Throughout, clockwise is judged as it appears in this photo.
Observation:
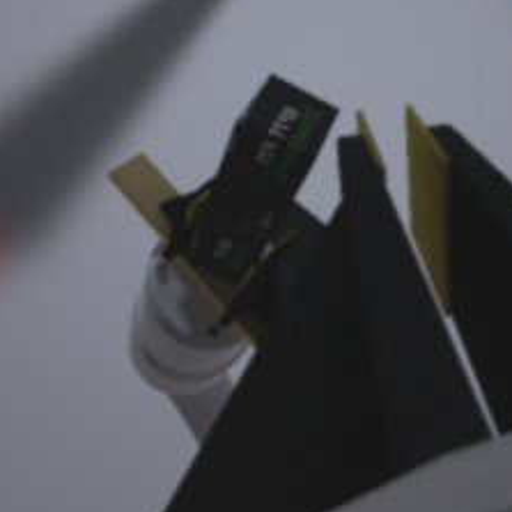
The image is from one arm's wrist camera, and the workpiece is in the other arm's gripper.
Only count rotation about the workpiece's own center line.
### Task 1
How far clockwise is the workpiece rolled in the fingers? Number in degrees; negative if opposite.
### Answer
-19
